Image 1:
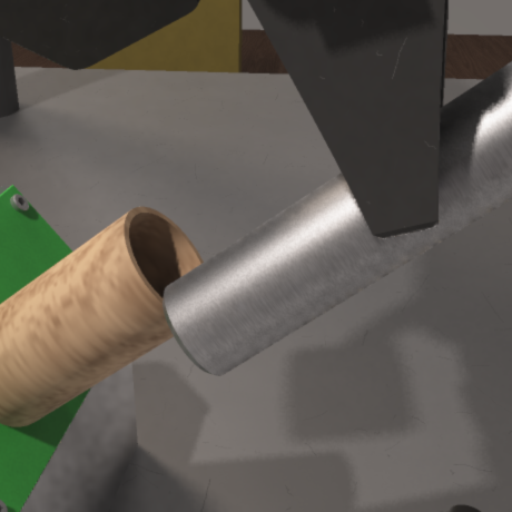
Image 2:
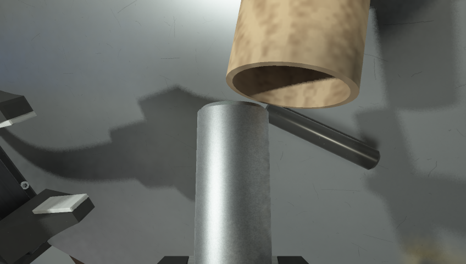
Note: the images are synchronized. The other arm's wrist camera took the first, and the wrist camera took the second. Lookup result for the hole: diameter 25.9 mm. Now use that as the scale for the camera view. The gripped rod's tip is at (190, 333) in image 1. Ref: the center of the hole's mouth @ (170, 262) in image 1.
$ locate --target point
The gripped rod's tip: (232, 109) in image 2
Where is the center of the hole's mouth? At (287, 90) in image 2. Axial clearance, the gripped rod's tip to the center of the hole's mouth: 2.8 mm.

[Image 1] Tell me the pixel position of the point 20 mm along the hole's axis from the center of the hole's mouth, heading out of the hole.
(239, 215)
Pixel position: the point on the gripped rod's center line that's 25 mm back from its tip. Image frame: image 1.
(292, 268)
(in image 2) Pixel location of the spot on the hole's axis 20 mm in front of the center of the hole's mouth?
(273, 178)
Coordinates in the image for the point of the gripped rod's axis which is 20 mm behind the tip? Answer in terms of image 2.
(232, 176)
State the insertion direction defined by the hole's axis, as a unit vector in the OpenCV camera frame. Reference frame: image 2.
[0.18, -0.98, 0.12]
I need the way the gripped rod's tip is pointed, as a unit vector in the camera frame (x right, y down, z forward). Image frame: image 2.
[0.00, -0.99, 0.15]
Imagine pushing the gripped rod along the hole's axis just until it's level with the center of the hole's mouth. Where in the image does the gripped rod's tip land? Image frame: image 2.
(234, 100)
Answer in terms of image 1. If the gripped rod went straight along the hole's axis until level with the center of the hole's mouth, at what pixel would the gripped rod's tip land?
(180, 339)
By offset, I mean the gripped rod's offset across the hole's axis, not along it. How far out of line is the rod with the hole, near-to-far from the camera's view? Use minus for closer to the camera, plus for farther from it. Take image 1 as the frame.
-14 mm
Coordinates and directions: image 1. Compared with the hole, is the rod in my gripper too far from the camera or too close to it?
It's too close to the camera.
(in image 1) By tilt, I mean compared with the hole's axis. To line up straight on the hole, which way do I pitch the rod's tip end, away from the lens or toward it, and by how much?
Away from the lens, 11°
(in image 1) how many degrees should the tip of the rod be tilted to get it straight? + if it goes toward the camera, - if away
-11°
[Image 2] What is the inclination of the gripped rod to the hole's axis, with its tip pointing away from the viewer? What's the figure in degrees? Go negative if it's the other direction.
+1
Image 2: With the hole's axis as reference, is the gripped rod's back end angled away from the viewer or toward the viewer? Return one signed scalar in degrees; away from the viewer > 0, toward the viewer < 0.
-1
